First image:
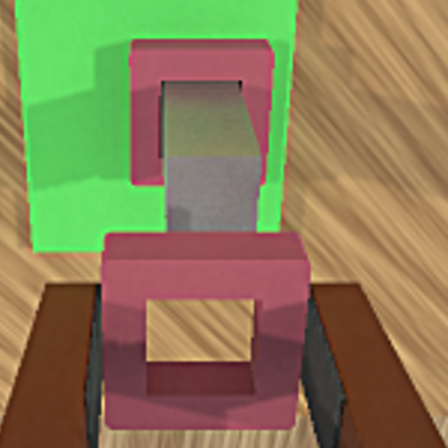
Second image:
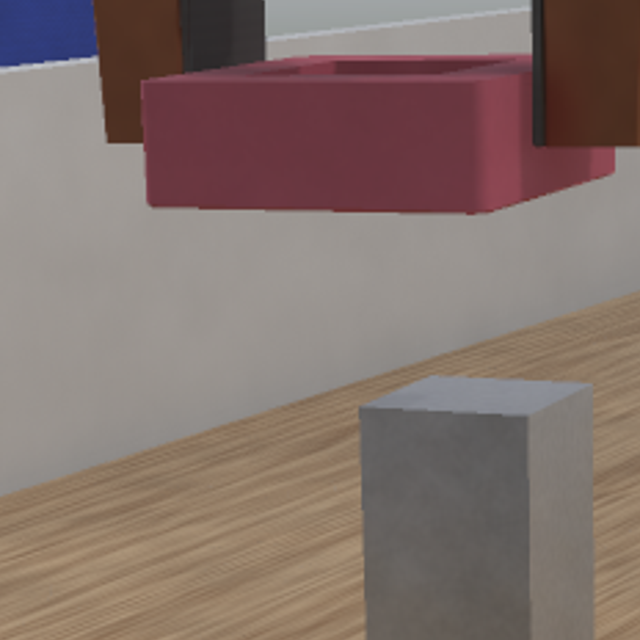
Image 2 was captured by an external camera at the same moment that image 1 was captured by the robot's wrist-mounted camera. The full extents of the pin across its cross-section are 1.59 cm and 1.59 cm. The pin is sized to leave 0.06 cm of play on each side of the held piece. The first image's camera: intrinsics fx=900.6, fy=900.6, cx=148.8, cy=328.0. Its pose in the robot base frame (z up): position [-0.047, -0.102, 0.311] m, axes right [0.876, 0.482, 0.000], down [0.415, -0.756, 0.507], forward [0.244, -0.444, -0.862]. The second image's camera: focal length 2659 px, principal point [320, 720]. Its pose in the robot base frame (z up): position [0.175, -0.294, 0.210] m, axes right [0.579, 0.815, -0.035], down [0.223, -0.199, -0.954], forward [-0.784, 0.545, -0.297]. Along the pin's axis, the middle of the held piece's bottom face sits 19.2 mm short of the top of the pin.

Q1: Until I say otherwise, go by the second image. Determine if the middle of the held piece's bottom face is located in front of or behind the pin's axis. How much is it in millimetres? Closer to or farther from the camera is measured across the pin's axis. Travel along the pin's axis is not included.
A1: In front, 10 mm
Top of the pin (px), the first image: [212, 200]
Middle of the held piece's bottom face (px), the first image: [199, 316]
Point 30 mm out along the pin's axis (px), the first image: [225, 281]
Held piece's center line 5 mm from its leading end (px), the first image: [201, 332]
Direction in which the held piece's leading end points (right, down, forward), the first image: [0.00, -0.51, 0.86]
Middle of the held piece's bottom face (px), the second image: [387, 190]
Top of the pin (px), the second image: [477, 394]
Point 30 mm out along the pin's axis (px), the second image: [471, 47]
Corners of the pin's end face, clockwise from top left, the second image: [358, 406], [431, 375], [593, 383], [528, 415]
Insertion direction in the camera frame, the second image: [0.03, 0.95, 0.30]
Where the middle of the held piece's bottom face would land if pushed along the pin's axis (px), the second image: [393, 418]
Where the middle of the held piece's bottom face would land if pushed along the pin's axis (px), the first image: [194, 263]
